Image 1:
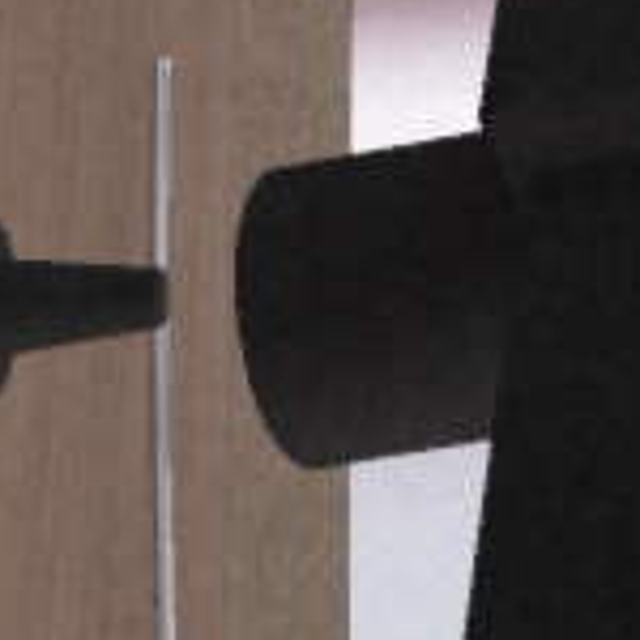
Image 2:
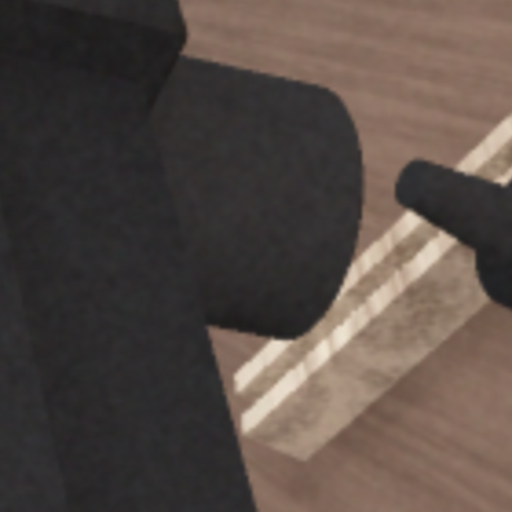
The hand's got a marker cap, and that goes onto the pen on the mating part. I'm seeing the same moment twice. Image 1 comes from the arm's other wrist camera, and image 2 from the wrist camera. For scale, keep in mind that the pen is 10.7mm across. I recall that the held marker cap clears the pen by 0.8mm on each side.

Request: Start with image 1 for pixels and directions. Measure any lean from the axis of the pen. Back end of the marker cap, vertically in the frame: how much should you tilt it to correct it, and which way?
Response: 6°, down

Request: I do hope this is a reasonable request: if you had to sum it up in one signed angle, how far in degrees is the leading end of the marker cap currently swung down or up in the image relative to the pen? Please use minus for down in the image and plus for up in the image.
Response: -6°

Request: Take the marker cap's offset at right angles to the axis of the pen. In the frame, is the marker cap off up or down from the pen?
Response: down

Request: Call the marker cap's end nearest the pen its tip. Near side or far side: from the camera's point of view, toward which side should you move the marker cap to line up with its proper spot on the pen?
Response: Far side

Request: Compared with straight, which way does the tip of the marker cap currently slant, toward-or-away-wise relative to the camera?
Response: Away from the camera

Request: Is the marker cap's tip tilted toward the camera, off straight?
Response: No.

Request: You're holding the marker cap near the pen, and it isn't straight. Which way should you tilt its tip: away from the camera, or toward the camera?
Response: toward
